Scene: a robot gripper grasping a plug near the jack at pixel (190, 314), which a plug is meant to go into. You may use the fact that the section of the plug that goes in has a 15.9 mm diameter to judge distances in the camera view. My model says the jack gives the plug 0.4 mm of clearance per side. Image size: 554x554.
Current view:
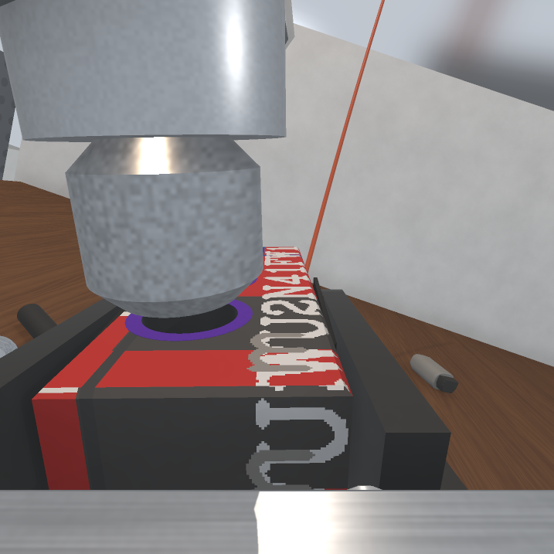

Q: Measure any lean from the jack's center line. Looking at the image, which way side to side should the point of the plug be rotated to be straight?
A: Left
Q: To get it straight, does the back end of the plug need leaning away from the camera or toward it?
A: Away from the camera
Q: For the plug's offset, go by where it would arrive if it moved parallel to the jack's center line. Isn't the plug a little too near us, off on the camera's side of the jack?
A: Yes
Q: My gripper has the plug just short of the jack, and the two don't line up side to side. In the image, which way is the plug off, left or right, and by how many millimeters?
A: Left, 1.0 mm
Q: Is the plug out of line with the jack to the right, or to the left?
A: left
